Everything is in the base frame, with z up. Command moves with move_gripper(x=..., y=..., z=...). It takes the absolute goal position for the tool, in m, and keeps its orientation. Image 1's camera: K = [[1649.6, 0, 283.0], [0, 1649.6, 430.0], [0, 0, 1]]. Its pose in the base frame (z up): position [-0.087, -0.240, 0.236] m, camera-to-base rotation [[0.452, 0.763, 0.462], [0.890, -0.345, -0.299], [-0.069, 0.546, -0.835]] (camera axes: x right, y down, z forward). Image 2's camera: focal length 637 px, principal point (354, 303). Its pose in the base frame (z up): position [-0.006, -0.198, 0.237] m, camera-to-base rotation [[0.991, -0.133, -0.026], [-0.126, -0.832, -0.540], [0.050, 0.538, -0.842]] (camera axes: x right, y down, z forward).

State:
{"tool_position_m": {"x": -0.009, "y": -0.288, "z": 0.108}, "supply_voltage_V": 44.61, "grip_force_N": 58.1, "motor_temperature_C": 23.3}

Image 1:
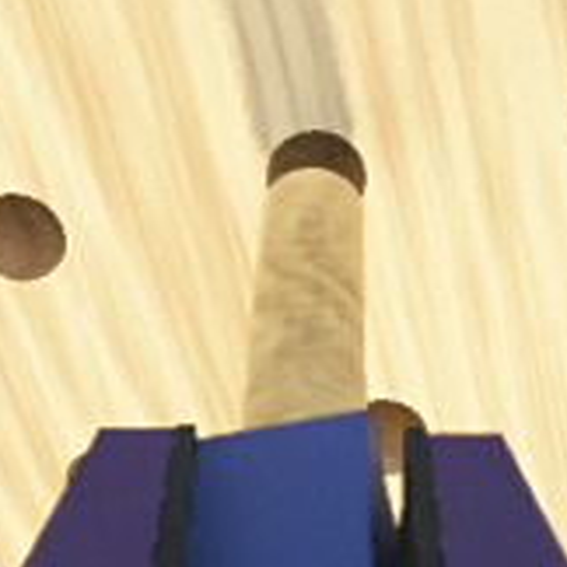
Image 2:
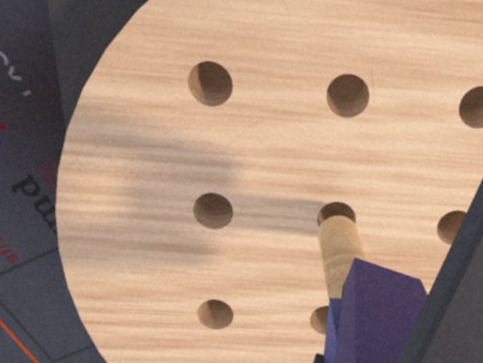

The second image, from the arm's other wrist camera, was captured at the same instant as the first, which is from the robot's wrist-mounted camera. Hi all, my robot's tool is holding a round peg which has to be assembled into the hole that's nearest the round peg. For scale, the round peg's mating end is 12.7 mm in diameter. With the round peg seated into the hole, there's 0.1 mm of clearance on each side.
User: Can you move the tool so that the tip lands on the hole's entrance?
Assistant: move_gripper(x=-0.009, y=-0.288, z=0.098)
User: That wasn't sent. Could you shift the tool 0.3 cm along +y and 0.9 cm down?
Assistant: move_gripper(x=-0.009, y=-0.285, z=0.099)
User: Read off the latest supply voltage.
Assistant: 44.61 V
